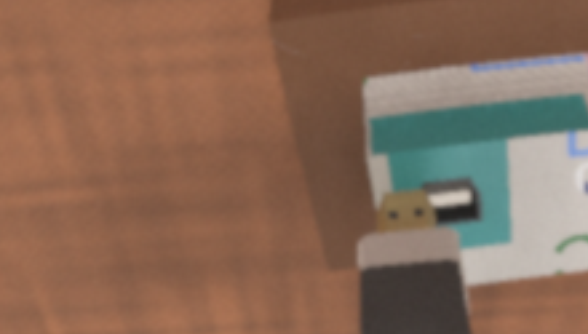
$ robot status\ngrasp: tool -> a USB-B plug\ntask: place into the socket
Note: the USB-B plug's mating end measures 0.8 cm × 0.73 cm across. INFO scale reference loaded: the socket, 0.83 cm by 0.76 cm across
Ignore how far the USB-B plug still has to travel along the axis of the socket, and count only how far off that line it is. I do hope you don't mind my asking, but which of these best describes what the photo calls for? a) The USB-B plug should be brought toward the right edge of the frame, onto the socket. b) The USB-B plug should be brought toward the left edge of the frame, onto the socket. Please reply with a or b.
a
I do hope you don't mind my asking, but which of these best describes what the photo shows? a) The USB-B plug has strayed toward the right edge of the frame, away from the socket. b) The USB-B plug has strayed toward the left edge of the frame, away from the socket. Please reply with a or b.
b
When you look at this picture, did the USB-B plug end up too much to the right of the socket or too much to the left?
left
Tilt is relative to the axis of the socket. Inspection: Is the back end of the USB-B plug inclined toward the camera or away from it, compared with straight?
The back end is inclined 7° toward the camera.
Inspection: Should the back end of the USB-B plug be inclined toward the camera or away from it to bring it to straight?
The back end should be inclined 7° away from the camera.
